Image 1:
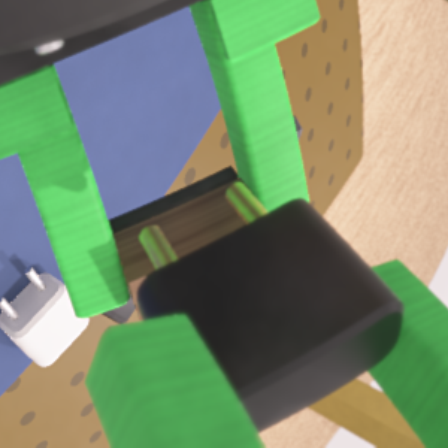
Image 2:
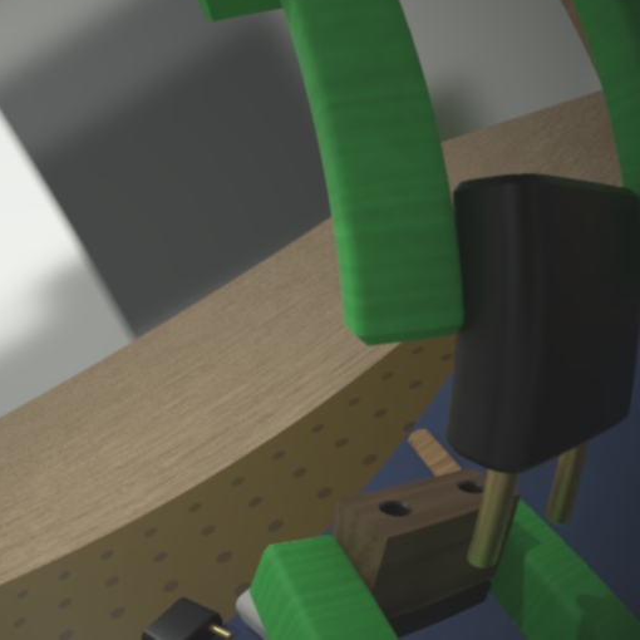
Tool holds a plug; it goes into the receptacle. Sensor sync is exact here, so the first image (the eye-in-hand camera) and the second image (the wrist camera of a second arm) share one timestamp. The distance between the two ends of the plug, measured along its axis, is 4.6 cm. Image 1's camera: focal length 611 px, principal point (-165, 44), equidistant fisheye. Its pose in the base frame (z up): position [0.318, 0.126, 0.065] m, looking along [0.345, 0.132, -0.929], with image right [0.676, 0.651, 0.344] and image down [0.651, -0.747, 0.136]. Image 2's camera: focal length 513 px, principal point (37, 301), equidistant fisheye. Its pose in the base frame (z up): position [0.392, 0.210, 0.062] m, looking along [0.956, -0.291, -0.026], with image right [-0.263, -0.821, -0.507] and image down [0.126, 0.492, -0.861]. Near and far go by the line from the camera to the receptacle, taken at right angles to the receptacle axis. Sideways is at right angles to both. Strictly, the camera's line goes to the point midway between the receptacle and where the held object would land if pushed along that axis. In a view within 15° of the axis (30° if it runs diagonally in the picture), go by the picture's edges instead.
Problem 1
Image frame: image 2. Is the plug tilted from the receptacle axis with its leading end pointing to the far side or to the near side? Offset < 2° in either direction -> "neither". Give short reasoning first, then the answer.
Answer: Leading end at (522, 540)
30 mm back along its center line: (559, 320)
If it were straight, that would be at (565, 319)
The difference has a component of 1.5 px to the near side
At about 0.93 px/mm, that's 1.5 / 0.93 = 1.6 mm
Its tail end leans asin(1.6 / 30) = 3° that way, so its leading end points to the far side
Answer: far side

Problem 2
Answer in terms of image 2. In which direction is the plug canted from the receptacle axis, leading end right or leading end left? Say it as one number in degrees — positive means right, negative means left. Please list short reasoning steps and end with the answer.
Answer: Leading end at (522, 540)
30 mm back along its center line: (559, 320)
If it were straight, that would be at (565, 319)
The difference has a component of 7.1 px left
At about 6.78 px/mm, that's 7.1 / 6.78 = 1.0 mm
Its tail end leans asin(1.0 / 30) = 2° that way, so its leading end points right
Answer: 2

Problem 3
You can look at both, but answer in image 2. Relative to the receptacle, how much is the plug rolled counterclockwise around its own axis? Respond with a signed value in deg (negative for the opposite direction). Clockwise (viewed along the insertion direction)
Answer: -1

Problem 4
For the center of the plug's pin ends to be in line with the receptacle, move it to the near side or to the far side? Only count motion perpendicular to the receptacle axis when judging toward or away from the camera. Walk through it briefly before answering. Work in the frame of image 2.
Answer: Image 2: leading end at (522, 540), receptacle at (436, 497)
Image 1: leading end at (192, 212), receptacle at (206, 274)
Let g be the gap along the axis, d the offset away from image 2's camera, and s the offset to the right in image 2
s ≈ 16.2 mm
In image 2 it looks -3.9 mm out along the axis: 0.92 g + 0.39 d - 0.04 s = -3.9
In image 1 it looks 3.3 mm across the axis (right is positive): -0.91 d - 0.41 s = 3.3
Solving: g = 1.1 mm, d = -10.9 mm
Answer: far side

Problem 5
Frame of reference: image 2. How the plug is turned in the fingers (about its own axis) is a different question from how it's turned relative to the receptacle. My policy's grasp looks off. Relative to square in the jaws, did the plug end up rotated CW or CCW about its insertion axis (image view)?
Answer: CCW

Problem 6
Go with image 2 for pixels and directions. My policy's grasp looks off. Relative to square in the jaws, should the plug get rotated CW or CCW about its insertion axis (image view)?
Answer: CW

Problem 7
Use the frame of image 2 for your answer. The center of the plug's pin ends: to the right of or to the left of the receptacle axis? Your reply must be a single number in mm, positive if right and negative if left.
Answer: 16.2

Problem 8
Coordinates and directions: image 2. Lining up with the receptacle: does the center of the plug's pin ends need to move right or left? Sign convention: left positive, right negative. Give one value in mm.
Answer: 16.2
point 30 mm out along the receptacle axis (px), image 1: (257, 379)
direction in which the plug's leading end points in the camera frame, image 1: [0.09, -0.31, 0.95]
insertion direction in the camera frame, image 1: [0.14, -0.33, 0.93]
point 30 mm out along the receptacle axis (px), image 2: (463, 313)
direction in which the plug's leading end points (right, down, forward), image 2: [0.07, 0.99, 0.08]
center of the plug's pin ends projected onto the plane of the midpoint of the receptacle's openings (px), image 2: (519, 546)
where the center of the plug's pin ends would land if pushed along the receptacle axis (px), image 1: (190, 209)
